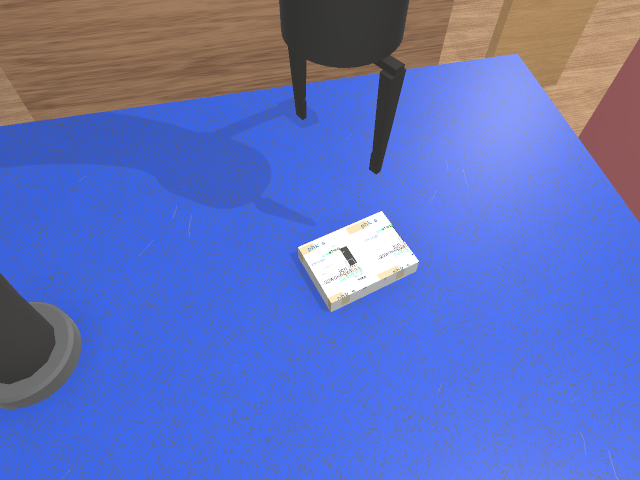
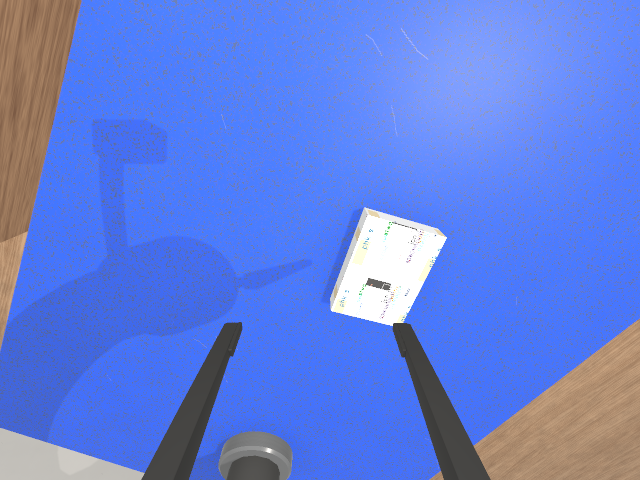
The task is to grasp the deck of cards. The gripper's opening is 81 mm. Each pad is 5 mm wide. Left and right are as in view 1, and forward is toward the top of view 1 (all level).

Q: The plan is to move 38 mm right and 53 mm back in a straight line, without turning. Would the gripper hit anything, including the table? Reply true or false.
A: false
